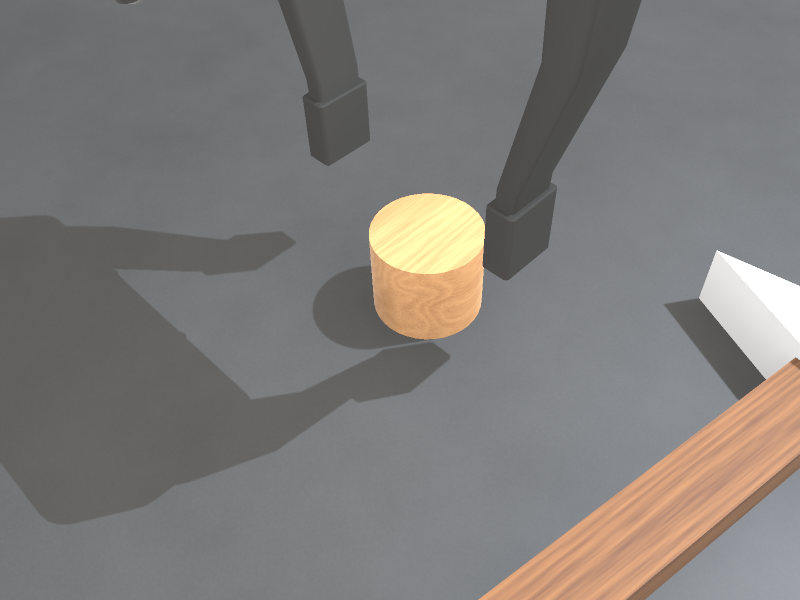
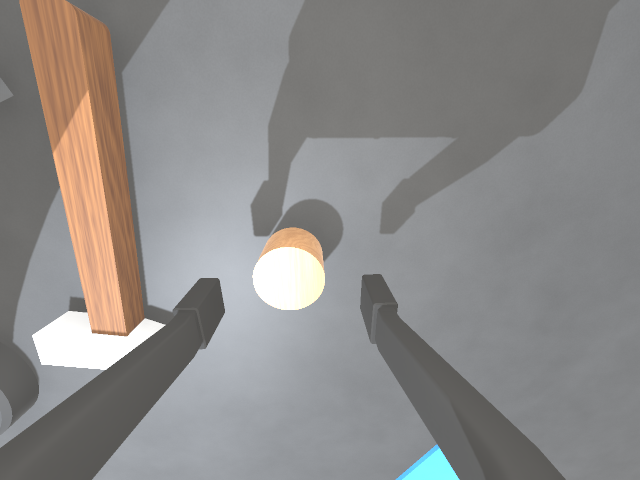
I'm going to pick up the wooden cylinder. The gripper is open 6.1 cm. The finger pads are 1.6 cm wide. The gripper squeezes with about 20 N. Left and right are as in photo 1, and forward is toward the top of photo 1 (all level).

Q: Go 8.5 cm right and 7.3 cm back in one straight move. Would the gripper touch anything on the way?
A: No
